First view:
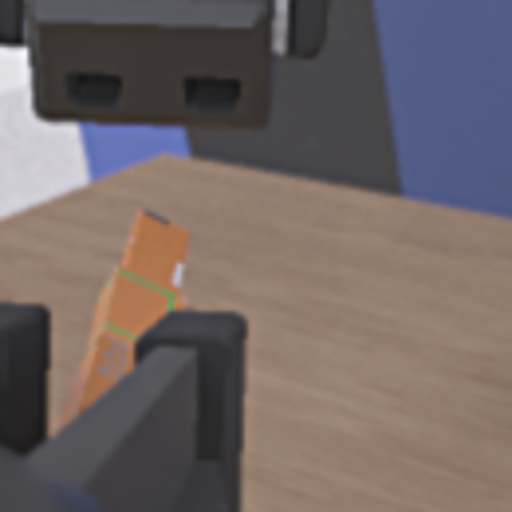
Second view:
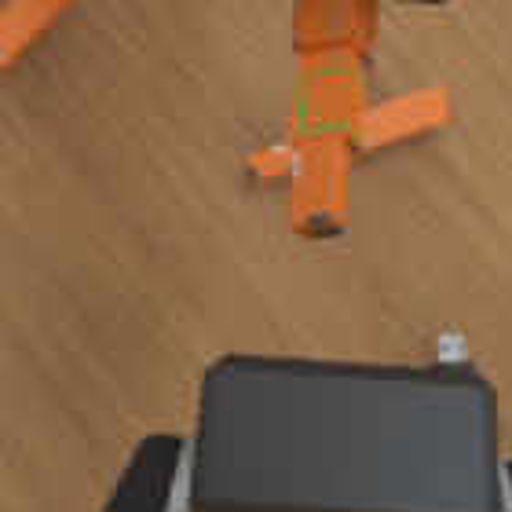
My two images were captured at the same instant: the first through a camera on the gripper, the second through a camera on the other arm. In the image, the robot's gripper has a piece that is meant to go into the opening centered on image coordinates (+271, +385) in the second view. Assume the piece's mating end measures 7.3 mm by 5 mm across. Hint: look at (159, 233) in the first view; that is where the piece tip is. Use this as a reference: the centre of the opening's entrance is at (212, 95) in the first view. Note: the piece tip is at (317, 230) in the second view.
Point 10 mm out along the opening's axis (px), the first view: (204, 135)
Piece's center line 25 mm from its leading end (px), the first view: (126, 362)
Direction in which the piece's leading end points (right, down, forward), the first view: [0.06, -0.64, 0.77]
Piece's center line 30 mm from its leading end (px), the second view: (333, 44)
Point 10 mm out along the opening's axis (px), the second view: (277, 304)
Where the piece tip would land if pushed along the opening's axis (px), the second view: (306, 403)
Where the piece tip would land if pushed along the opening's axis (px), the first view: (180, 134)
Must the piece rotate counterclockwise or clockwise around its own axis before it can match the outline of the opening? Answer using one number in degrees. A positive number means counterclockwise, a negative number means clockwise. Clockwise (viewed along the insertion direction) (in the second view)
28
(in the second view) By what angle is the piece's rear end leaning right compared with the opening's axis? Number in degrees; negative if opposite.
2
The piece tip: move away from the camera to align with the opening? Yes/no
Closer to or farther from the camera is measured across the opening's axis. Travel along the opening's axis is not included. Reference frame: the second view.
No
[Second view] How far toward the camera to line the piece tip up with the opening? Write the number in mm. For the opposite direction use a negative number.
7
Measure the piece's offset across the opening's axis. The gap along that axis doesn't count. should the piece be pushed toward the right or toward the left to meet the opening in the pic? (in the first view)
toward the right
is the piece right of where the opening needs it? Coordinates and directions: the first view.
no
